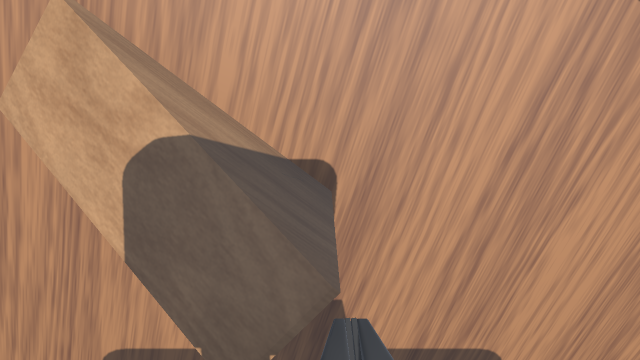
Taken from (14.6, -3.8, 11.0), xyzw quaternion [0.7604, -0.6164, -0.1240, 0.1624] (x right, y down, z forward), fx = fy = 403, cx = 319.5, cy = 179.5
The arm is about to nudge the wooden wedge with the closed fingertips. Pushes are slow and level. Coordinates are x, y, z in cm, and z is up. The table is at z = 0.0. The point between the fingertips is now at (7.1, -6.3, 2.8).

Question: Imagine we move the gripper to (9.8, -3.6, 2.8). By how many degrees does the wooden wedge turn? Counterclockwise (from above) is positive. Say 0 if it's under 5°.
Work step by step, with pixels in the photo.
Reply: The push goes from (350, 324) to (268, 219).
In the photo, it goes mostly up.
The center of mass is at (199, 198). Projected to the push's height, it's at (186, 220).
The push's line passes right of the center of mass.
Pushing up, right of the center of mass, turns it counterclockwise.
Answer: 17
